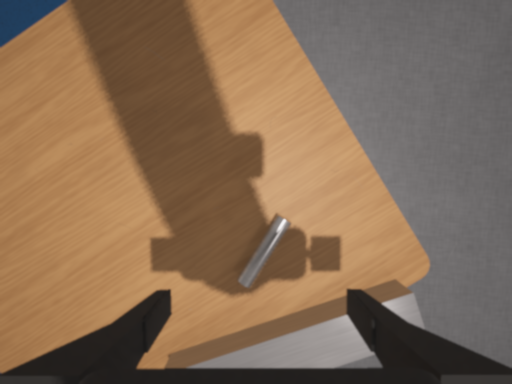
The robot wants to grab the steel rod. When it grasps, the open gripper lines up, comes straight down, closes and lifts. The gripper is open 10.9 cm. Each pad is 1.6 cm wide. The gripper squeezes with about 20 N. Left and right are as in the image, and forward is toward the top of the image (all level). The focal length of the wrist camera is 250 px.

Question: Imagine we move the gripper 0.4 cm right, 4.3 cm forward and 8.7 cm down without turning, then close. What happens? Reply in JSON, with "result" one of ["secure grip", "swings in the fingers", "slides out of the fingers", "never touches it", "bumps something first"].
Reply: {"result": "slides out of the fingers"}

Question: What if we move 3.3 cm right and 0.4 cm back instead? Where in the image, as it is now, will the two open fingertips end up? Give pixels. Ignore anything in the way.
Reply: [224, 307] and [399, 306]

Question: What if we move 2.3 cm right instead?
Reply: [207, 301] and [382, 300]
